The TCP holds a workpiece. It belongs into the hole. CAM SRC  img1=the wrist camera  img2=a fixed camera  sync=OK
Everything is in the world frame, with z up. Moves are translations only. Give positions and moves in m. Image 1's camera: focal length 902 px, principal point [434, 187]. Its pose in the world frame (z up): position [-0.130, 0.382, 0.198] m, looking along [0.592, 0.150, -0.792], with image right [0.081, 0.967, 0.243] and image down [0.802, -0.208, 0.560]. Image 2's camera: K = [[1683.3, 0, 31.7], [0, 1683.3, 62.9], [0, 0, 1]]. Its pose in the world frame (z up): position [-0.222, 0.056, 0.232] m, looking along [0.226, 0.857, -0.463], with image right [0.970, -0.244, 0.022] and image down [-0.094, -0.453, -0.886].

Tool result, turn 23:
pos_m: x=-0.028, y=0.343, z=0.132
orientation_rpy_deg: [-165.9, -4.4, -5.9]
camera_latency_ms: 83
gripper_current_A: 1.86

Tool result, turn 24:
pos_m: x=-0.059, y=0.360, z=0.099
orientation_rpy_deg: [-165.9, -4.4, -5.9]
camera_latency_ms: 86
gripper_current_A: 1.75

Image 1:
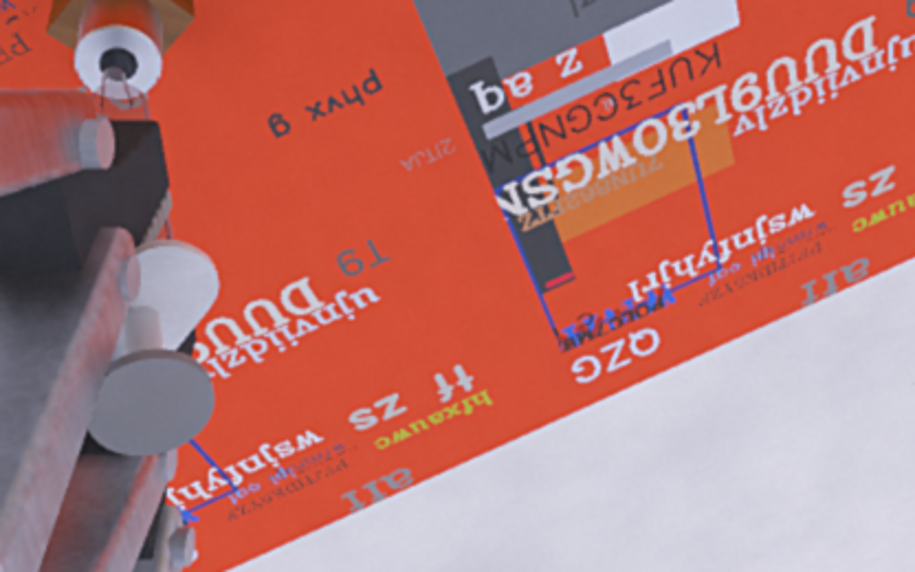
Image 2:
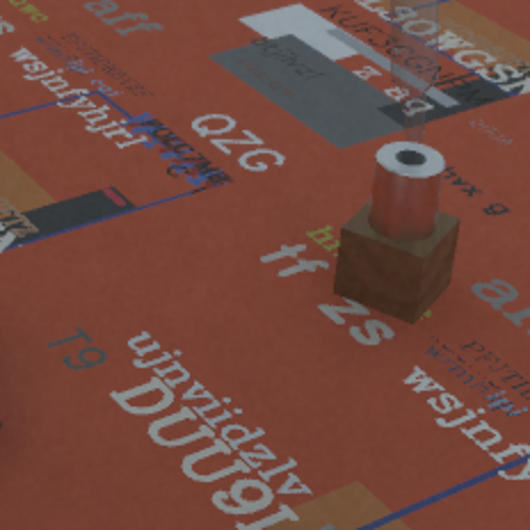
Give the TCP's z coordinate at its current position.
0.099

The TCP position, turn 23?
x=-0.028, y=0.343, z=0.132

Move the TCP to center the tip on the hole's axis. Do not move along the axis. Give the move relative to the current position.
x=0.000, y=0.001, z=0.000

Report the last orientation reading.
[-165.9, -4.4, -5.9]

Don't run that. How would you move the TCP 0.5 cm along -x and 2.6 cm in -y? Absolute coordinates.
x=-0.064, y=0.334, z=0.099
